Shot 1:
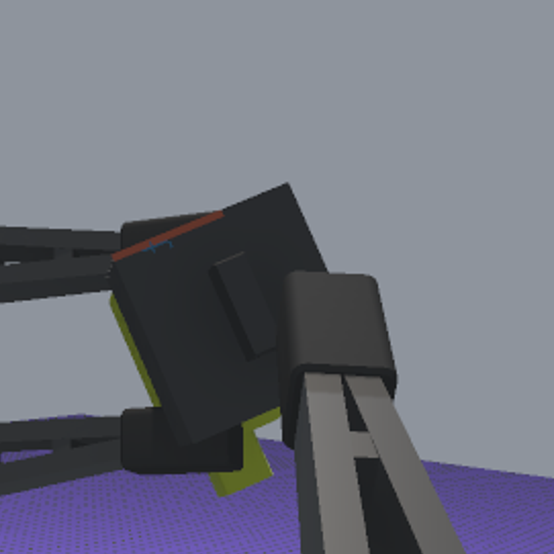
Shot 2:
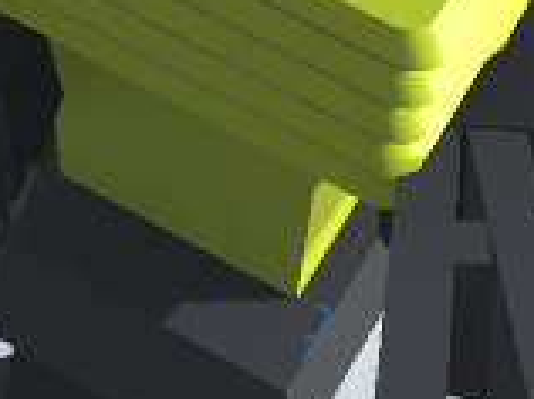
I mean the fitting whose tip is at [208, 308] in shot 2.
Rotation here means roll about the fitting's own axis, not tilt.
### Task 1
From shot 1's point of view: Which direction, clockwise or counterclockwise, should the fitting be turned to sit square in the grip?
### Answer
clockwise
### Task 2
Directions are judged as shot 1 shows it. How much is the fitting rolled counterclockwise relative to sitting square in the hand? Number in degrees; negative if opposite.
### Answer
24
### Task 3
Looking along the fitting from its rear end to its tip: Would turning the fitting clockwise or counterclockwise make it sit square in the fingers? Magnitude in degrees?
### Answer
24° counterclockwise
